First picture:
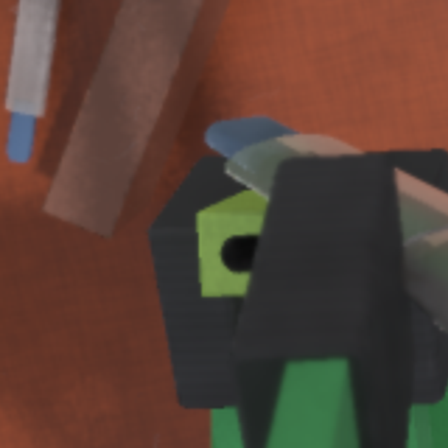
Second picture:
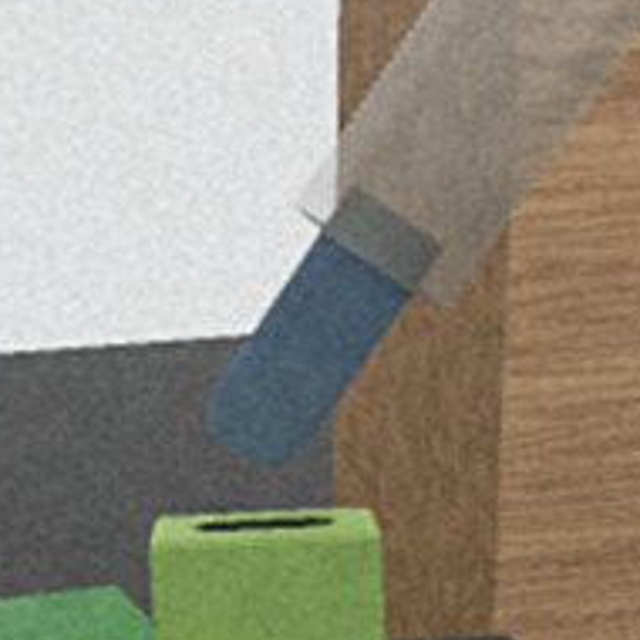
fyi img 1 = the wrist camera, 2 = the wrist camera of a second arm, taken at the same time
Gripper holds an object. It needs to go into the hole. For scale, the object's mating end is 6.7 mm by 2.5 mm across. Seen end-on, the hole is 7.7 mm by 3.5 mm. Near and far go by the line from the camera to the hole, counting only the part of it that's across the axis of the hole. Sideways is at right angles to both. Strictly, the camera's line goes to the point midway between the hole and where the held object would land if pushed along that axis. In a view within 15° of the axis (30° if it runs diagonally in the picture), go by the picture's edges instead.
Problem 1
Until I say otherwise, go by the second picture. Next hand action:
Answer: Swing the object's back end 36° left and 9° away from the camera, pivoting on its leading end. Move the object 1.2 mm right and 12.5 mm toward the camera. Then guide it straight in.
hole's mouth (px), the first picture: [260, 253]
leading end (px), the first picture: [232, 128]
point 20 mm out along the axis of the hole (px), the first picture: [189, 296]
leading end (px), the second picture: [239, 448]
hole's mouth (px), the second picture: [264, 524]
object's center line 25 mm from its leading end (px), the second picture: [476, 102]
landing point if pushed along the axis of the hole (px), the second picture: [241, 489]
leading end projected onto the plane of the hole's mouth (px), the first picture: [241, 125]
